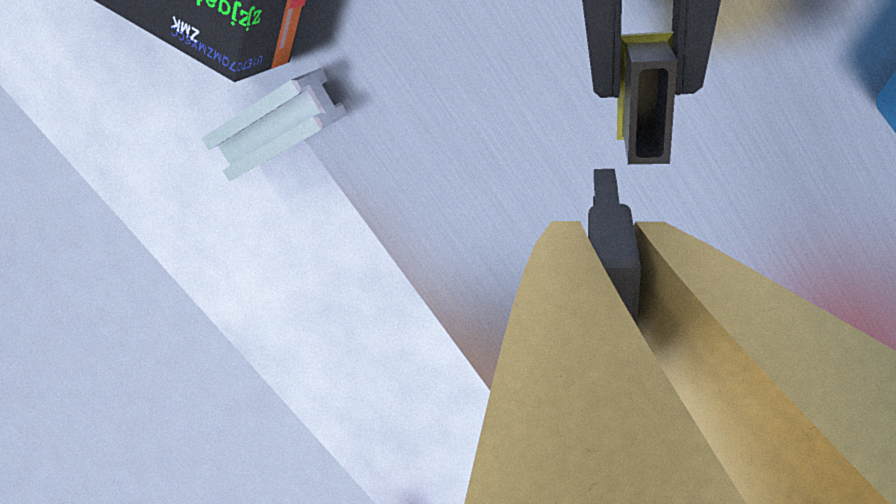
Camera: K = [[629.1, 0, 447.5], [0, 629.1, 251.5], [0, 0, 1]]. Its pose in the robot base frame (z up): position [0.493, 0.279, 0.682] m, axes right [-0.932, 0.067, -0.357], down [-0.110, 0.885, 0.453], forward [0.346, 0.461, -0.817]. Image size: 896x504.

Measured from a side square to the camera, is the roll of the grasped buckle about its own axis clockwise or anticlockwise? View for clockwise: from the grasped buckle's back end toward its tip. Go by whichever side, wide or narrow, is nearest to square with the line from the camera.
clockwise
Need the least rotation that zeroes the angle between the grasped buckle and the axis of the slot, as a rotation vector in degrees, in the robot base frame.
[5, 2, 1]
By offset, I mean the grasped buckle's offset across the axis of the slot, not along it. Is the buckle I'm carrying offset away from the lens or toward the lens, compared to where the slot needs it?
It's offset away from the lens.
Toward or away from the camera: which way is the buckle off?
Away from the camera
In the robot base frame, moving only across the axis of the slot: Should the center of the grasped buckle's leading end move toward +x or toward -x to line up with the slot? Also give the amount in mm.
8.6 mm -x
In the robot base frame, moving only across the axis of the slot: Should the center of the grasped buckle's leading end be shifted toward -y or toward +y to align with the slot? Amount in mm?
16.3 mm -y
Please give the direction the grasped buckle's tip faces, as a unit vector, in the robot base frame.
[0.20, -0.08, -0.98]
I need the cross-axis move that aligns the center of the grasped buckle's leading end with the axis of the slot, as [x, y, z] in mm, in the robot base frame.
[-8.6, -16.3, -1.5]
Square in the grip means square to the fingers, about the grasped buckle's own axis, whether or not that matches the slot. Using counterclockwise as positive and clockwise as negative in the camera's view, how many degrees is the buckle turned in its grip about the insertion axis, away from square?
+5.3°
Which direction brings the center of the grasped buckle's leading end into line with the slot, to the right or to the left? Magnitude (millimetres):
11.7 mm right
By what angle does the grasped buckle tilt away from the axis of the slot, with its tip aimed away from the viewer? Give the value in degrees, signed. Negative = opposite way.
-5.0
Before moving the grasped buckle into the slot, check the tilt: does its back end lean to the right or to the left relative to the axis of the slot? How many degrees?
0.8° right
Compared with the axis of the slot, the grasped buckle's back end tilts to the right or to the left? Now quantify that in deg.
0.8° right
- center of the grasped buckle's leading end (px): [603, 202]
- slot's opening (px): [651, 114]
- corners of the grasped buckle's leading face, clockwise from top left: [593, 169], [615, 168], [612, 233], [592, 233]
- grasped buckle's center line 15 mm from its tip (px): [607, 240]
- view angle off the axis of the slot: 16.7°
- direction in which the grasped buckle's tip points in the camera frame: [0.16, -0.54, 0.83]
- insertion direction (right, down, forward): [0.20, -0.47, 0.86]
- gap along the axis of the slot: 6.7 mm
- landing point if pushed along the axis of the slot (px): [602, 189]
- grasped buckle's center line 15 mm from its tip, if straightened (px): [604, 234]
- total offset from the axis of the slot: 18.5 mm
